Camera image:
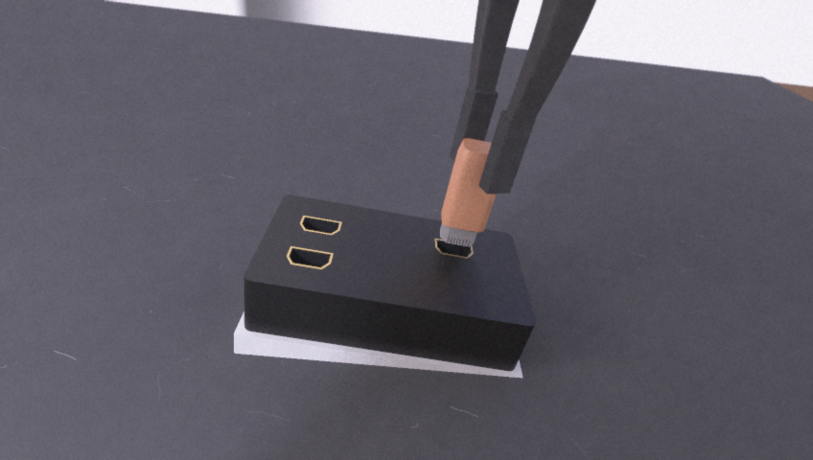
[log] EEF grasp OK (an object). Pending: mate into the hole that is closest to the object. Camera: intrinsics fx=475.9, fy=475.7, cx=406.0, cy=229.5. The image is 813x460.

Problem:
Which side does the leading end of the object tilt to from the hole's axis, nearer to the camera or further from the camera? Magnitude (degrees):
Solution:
0 degrees
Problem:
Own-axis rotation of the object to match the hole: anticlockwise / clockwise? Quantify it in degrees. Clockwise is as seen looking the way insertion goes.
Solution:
0 degrees
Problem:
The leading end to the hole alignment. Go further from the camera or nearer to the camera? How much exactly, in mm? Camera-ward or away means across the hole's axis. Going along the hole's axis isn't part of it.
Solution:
0.2 mm nearer
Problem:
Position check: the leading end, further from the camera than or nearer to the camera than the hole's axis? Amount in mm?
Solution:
0.2 mm further
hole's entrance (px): (454,248)
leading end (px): (456,239)
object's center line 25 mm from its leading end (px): (469,197)
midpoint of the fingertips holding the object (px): (478,173)
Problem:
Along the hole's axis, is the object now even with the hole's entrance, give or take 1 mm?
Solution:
no
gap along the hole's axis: 6.0 mm
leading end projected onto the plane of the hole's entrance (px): (454,248)
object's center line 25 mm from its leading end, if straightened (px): (469,197)
